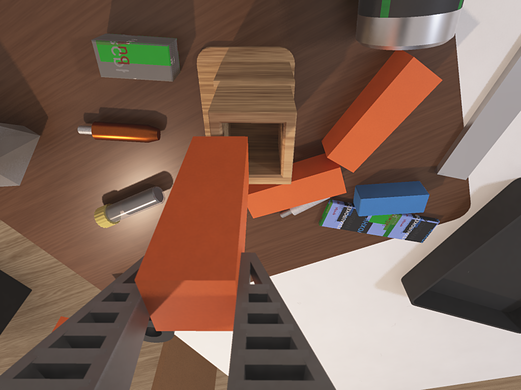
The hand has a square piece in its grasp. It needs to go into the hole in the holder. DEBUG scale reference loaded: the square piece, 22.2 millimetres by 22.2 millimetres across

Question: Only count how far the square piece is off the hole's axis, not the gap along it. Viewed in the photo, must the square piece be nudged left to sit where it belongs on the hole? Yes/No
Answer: No
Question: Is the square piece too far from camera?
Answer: Yes
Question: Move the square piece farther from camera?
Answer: No
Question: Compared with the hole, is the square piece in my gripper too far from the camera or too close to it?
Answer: It's too far from the camera.
